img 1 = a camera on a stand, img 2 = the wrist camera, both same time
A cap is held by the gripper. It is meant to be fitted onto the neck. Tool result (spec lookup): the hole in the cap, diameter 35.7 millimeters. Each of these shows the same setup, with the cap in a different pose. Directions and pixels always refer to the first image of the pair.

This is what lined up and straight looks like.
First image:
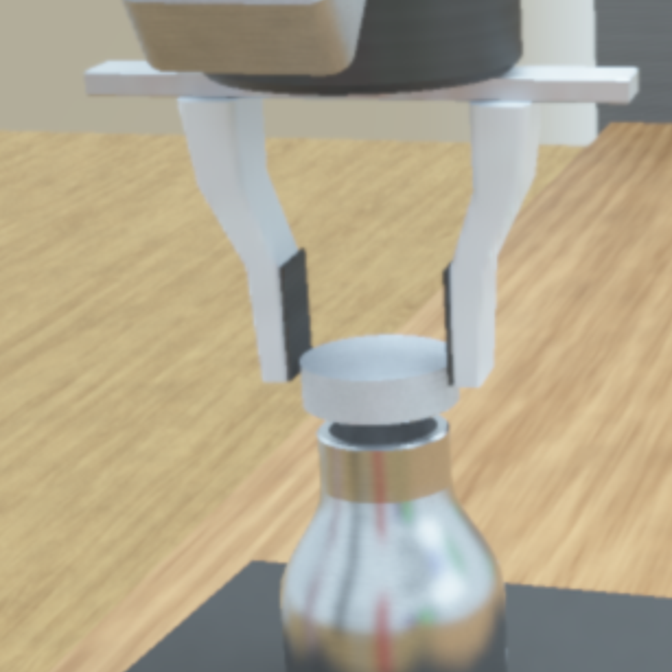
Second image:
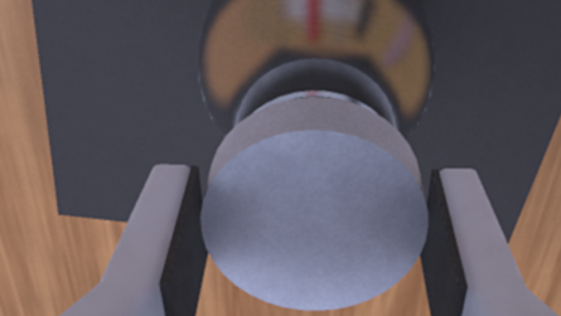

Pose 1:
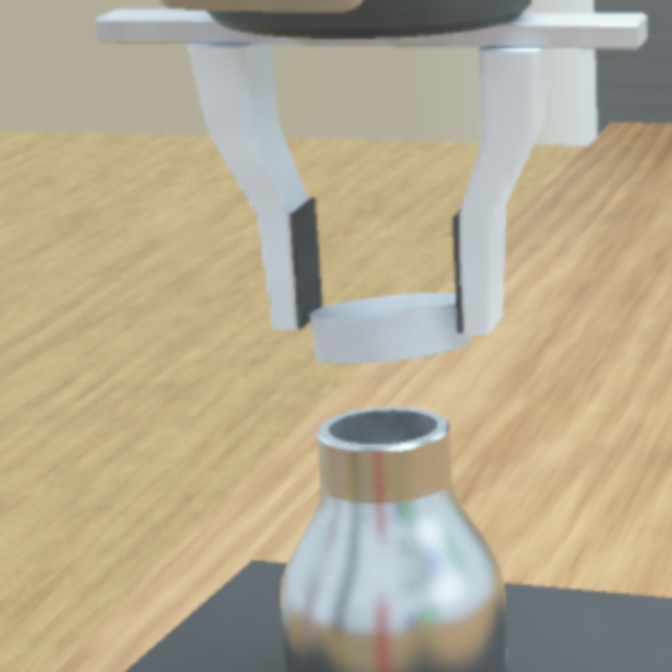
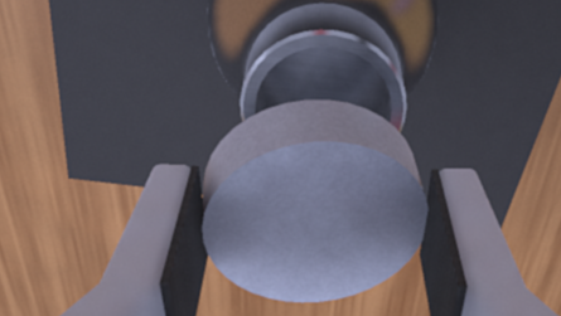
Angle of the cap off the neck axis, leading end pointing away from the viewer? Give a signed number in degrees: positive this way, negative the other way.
-8
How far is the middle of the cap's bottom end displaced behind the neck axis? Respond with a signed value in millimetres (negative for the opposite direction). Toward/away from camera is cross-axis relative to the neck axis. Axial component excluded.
4.9
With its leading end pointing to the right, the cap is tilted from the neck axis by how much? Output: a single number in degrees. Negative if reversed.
4
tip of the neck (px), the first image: (383, 426)
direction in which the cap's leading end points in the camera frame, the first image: [0.09, 0.97, 0.20]
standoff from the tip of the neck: 18.8 mm

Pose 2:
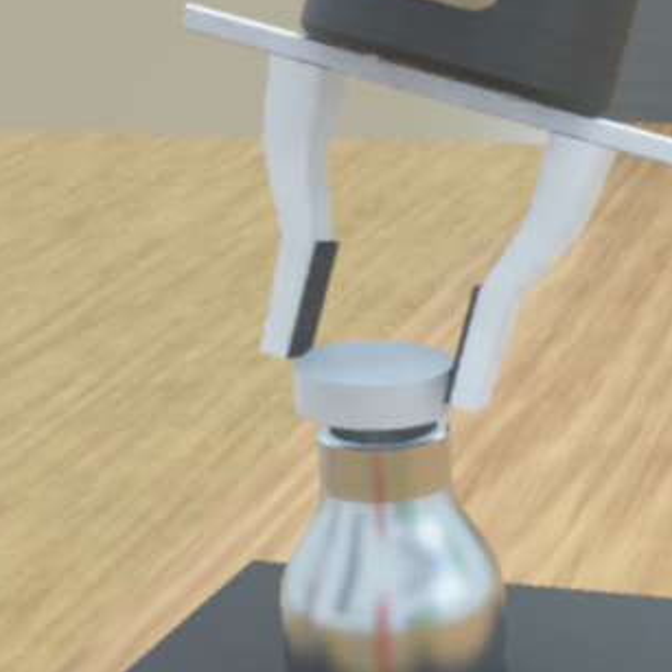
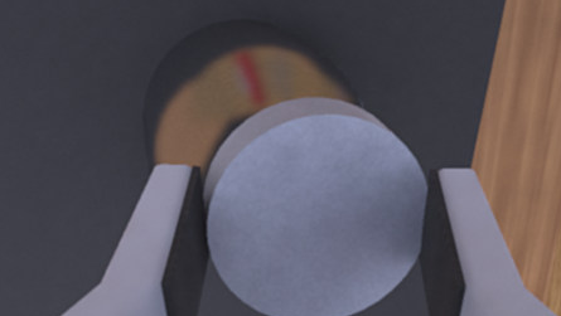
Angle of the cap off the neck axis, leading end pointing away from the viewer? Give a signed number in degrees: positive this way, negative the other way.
0
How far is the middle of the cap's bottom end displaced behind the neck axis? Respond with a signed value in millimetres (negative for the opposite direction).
-6.5
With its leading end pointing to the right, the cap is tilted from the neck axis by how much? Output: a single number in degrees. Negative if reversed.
-3
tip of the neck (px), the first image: (383, 426)
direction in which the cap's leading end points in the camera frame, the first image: [-0.04, 0.94, 0.33]
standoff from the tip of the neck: 7.9 mm
